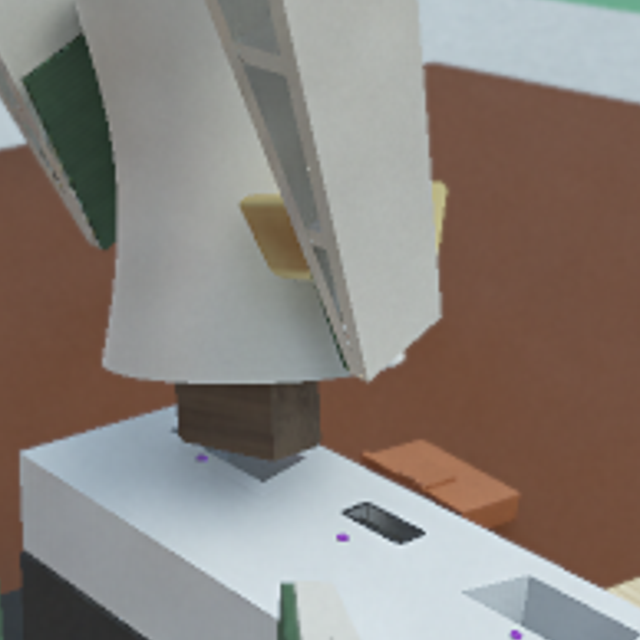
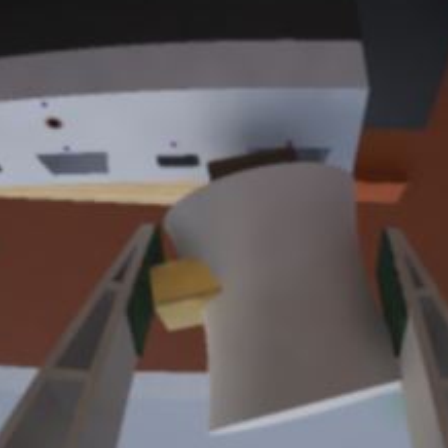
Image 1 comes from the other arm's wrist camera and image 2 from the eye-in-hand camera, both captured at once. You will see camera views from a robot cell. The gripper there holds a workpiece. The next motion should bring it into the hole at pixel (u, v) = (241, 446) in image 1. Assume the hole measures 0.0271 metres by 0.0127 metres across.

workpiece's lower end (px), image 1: (253, 445)
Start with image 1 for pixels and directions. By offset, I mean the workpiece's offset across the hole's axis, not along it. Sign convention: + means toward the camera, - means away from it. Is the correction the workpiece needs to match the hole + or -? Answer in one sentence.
The correction is -.
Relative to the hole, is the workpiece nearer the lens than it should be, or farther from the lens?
Nearer
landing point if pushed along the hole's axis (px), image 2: (250, 145)
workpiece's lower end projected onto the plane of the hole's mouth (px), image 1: (251, 482)
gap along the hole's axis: 7.1 mm
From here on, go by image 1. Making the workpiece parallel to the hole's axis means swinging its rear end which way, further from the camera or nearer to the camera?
nearer
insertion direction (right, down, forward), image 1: [-0.02, 0.86, 0.50]
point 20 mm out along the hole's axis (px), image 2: (290, 212)
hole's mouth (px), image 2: (289, 159)
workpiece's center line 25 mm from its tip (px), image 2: (269, 236)
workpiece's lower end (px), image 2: (249, 163)
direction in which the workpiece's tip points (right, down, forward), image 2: [-0.25, -0.88, 0.39]
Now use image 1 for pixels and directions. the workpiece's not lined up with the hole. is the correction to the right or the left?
to the left
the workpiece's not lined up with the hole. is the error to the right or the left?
to the right
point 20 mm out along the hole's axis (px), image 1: (245, 343)
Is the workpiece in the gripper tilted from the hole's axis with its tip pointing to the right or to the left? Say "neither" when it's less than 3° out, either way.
right
